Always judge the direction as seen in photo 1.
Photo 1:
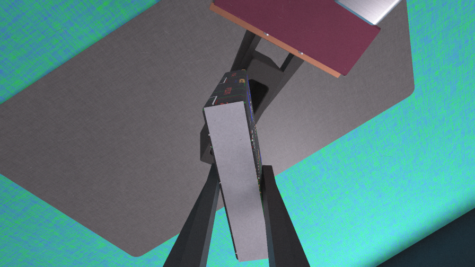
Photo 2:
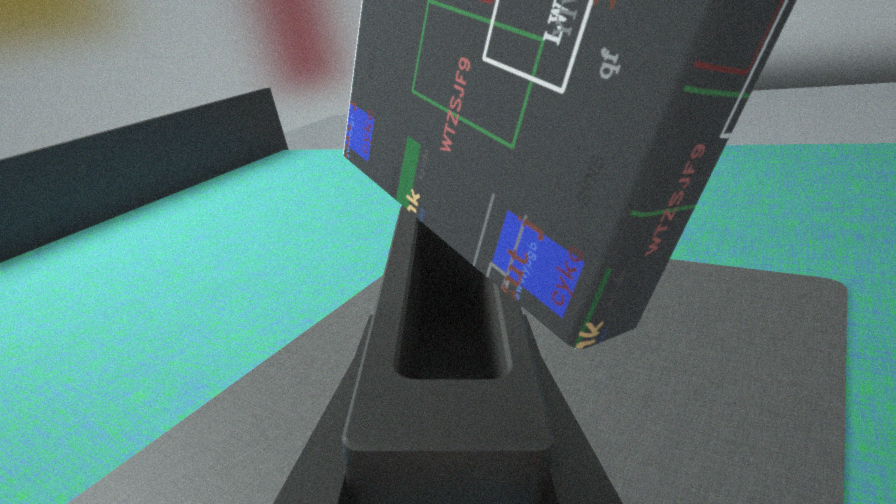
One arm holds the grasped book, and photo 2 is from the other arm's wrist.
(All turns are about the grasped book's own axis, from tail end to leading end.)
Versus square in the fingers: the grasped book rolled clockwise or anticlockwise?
Anticlockwise
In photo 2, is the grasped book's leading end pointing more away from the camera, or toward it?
Away
